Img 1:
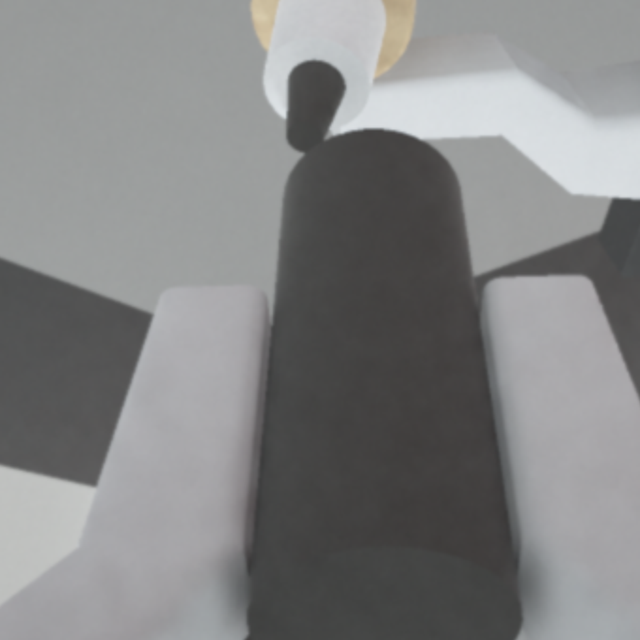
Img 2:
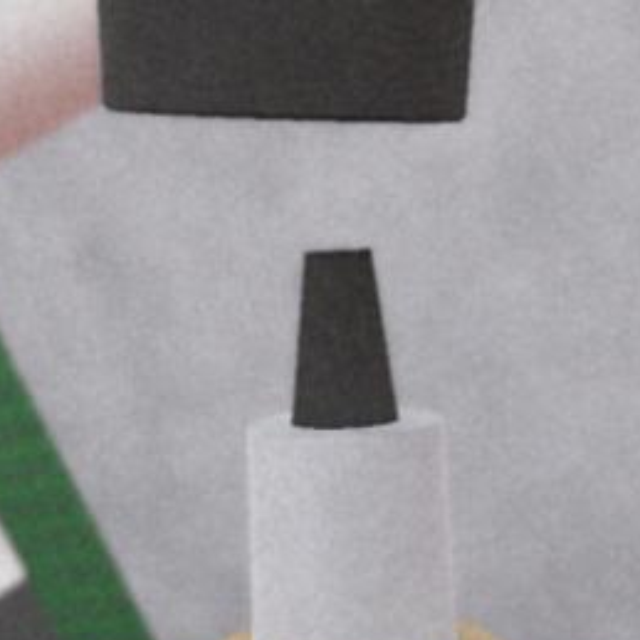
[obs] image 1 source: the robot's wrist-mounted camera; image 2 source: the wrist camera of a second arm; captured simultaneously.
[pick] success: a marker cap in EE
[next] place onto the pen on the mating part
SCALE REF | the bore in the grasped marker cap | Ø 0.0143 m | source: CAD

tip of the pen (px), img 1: (304, 137)
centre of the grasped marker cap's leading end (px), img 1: (372, 203)
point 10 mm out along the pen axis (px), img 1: (290, 201)
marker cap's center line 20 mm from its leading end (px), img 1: (376, 346)
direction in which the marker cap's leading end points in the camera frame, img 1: [0.01, -0.68, 0.73]
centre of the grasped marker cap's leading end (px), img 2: (285, 116)
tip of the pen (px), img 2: (337, 249)
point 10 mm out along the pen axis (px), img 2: (329, 46)
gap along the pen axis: 6.2 mm
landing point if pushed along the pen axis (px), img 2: (293, 253)
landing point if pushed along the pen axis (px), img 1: (377, 165)
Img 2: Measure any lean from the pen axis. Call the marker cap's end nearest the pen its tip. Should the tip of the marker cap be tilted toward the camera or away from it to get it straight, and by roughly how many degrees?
Toward the camera, 6°
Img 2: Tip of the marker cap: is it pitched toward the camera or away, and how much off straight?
Away, 6°
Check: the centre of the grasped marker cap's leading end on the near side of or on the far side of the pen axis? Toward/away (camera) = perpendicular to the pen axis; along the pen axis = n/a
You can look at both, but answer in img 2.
near side
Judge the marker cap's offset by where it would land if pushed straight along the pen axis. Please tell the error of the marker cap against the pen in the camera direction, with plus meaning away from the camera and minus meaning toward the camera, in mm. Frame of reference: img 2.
-7.6 mm
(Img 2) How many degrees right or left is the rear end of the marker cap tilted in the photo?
4° right.
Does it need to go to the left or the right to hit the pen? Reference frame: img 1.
left
